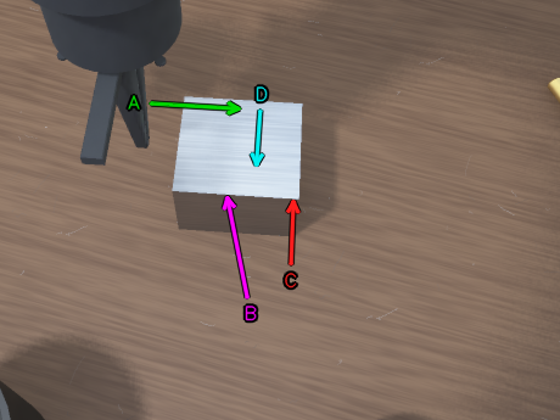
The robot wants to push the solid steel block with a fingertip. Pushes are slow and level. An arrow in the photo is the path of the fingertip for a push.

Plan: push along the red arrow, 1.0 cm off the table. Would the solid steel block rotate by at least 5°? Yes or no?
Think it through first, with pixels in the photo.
The push goes from [291, 263] to [293, 201].
In the photo, it goes mostly up.
The center of mass is at [239, 167]. Projected to the push's height, it's at [239, 179].
The push's line passes right of the center of mass.
Pushing up, right of the center of mass, turns it counterclockwise.
Answer: Yes
